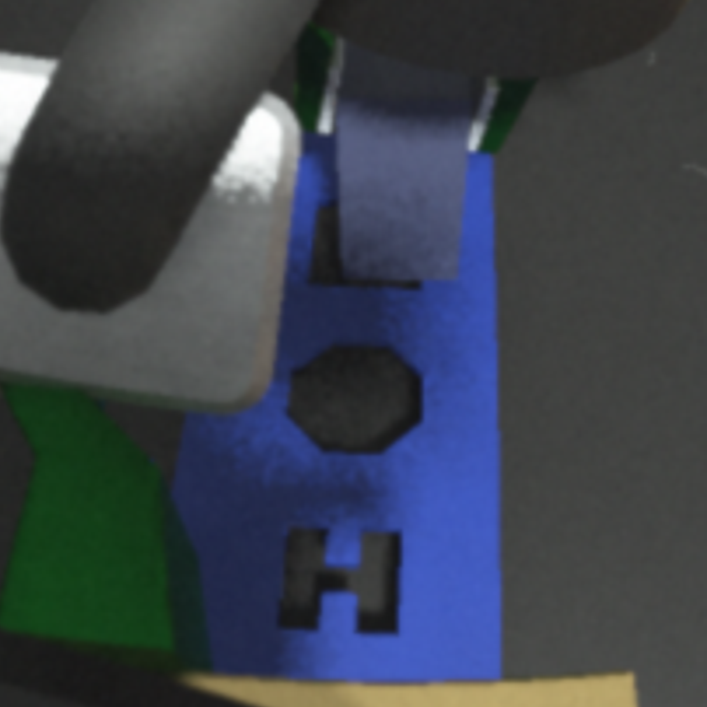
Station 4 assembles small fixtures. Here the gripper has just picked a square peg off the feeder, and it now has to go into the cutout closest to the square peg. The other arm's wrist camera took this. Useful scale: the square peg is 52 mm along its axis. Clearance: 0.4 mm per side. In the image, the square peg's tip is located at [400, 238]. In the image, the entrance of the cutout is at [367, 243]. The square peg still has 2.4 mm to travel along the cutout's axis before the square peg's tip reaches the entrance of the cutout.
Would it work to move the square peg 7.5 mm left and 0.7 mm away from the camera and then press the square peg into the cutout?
Not yet. Tilt the square peg's rear end 3° towards the camera, pivoting on its leading end. Then make that move, and guide it straight in.
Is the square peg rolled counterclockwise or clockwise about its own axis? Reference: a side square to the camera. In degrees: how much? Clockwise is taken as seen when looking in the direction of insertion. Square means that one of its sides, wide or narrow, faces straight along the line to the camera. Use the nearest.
0°
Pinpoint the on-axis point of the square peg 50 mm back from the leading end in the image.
[404, 64]
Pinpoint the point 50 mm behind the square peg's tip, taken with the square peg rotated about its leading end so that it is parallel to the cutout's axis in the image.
[403, 73]
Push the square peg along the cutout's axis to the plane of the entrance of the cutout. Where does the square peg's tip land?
[400, 245]
